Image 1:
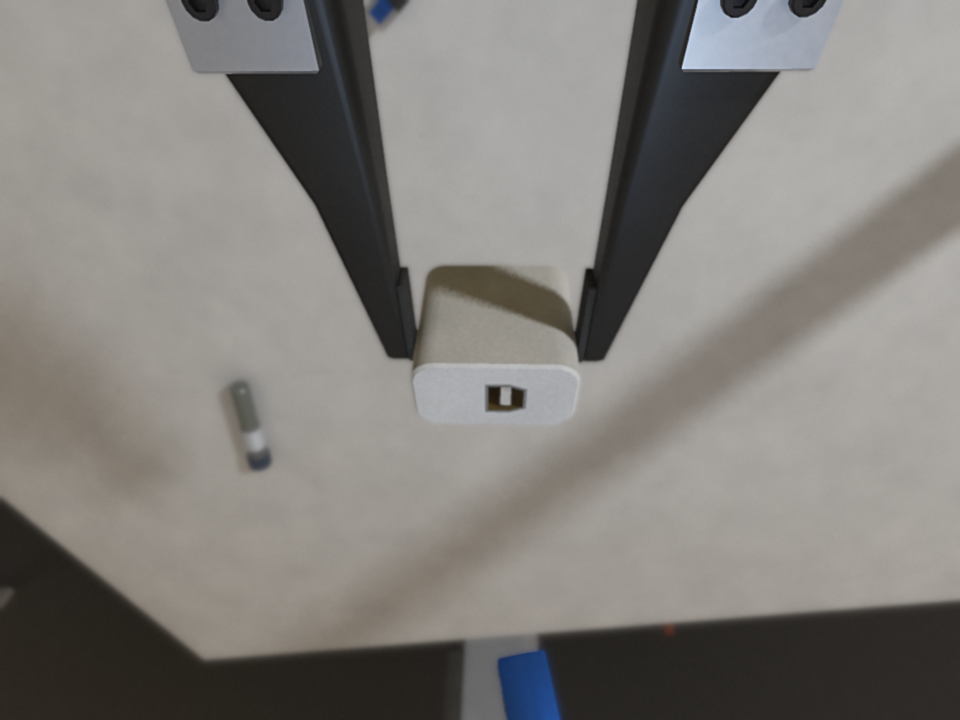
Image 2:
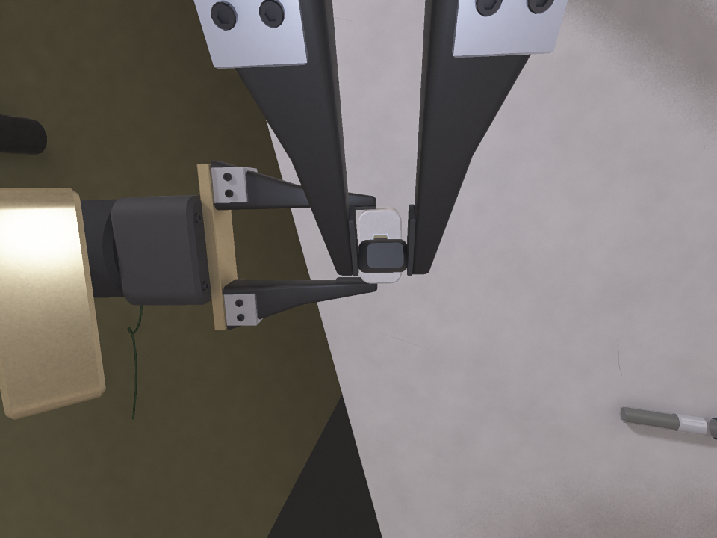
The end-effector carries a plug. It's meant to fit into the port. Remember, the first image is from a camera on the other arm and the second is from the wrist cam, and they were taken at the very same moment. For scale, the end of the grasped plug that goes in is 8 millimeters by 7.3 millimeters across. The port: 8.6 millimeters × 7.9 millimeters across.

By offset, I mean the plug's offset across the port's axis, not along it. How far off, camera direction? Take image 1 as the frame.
1.2 mm too close to the camera.
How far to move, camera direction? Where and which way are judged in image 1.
1.2 mm away from the camera.
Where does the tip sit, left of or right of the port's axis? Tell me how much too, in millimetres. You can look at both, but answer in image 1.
Right, 2.0 mm
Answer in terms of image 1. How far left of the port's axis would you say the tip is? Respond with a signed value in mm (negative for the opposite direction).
-2.0
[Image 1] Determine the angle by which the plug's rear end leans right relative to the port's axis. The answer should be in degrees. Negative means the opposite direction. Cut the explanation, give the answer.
12
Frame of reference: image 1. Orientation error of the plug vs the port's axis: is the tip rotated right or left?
Left
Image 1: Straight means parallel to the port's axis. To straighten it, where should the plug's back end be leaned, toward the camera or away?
It should be leaned toward the camera.
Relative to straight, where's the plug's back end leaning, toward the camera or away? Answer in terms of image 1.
It's leaning away from the camera.
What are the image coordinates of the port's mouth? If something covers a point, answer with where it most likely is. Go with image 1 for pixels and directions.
(505, 398)
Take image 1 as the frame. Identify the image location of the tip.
(520, 656)
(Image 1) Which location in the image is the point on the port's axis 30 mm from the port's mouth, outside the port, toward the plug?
(506, 529)
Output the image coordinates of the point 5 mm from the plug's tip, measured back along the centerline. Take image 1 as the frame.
(527, 694)
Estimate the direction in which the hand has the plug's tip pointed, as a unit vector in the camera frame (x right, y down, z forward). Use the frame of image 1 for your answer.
[-0.18, -0.79, 0.58]
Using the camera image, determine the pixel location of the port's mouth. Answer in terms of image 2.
(380, 243)
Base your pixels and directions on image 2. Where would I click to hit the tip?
(376, 258)
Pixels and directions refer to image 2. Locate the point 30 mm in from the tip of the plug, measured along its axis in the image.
(385, 255)
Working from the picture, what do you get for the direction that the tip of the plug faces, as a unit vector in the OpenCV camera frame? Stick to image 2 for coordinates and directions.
[-0.04, 0.00, 1.00]
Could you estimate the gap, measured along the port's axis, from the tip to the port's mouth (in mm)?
51.1 mm
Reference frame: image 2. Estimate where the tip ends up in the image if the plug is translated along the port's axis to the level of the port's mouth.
(377, 239)
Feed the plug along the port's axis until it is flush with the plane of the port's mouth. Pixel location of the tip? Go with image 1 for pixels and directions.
(514, 395)
